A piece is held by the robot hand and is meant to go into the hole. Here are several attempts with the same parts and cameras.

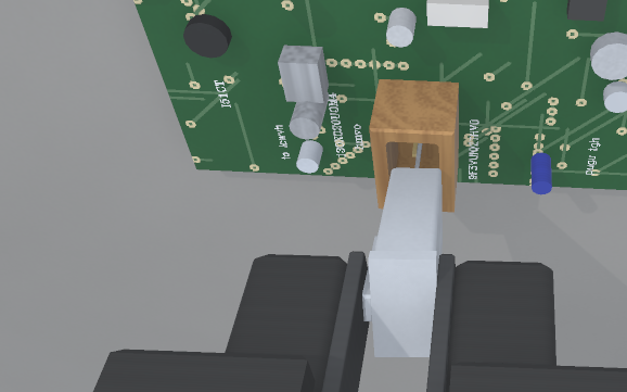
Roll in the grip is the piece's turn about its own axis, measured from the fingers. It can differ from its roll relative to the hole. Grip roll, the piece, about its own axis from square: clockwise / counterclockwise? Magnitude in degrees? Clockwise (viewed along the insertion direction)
clockwise, 0.1°
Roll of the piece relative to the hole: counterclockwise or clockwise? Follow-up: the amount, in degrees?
counterclockwise, 1.3°
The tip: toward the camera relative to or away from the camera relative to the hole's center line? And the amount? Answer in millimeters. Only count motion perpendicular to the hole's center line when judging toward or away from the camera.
away, 5 mm

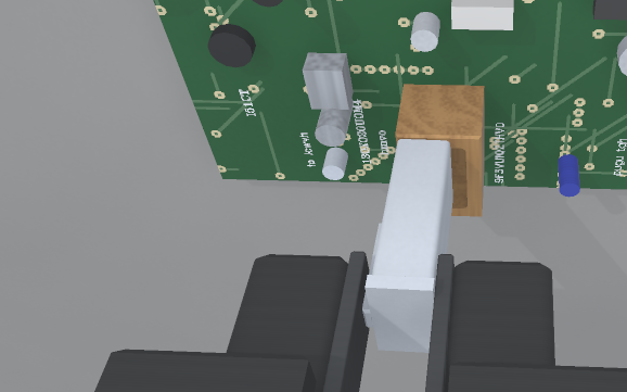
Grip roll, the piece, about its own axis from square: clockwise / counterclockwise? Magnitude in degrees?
0.0°
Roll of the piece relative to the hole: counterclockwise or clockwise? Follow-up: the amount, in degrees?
0.0°
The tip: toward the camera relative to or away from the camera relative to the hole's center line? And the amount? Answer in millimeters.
toward, 2 mm

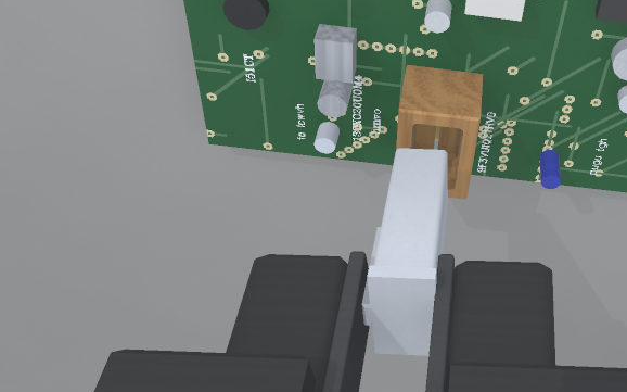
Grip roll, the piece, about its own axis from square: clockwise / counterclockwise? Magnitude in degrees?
clockwise, 1.4°
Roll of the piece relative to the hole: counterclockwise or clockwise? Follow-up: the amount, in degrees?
counterclockwise, 6.1°
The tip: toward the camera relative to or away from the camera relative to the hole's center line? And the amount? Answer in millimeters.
toward, 1 mm

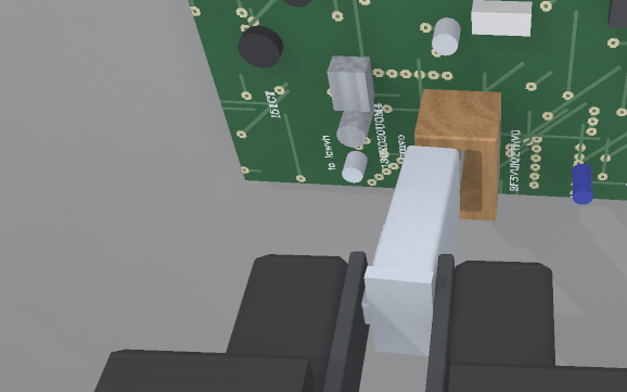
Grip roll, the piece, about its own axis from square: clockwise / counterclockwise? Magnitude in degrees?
clockwise, 0.2°
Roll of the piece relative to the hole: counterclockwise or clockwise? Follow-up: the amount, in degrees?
0.0°
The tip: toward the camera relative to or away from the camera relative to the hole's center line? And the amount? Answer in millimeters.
toward, 2 mm

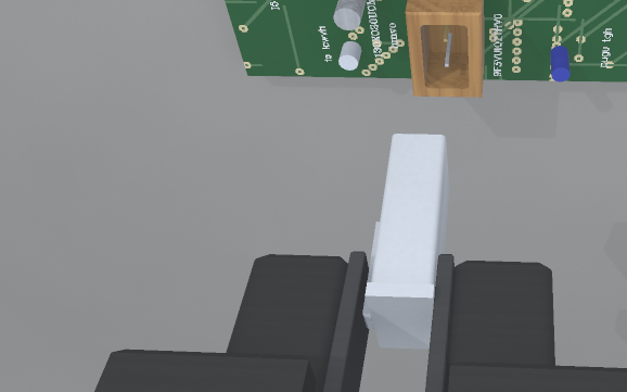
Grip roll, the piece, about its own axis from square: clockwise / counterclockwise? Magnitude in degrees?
0.0°
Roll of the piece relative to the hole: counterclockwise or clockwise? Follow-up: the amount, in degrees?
clockwise, 0.1°
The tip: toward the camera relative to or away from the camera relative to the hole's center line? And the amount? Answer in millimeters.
away, 1 mm

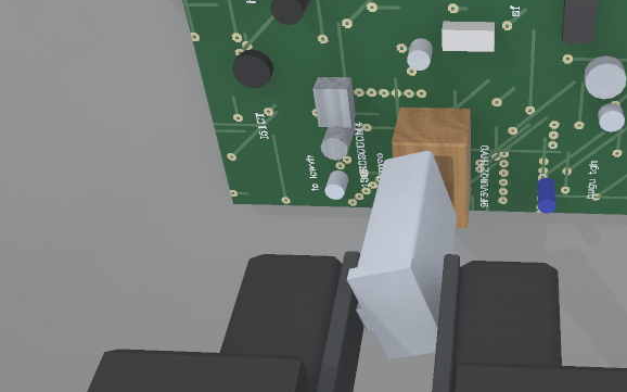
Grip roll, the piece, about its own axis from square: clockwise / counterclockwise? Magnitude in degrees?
counterclockwise, 16.0°
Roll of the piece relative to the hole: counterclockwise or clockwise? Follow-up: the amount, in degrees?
counterclockwise, 16.0°
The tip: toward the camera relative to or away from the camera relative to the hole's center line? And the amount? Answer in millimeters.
toward, 9 mm

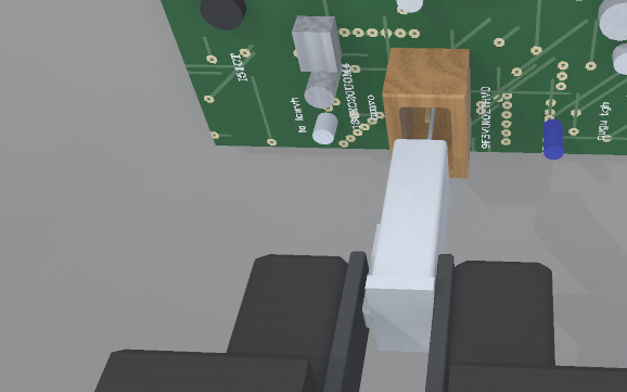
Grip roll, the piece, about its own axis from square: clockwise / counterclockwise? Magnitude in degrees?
0.0°
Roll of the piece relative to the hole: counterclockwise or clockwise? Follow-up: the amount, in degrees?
0.0°
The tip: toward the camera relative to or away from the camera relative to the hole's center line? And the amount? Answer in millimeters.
0 mm

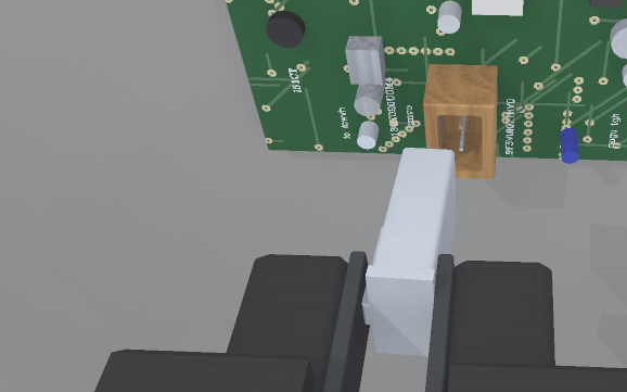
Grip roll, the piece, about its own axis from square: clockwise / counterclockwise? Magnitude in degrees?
clockwise, 0.1°
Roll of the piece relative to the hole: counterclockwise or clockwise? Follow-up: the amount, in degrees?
0.0°
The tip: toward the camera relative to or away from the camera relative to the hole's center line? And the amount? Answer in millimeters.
toward, 10 mm
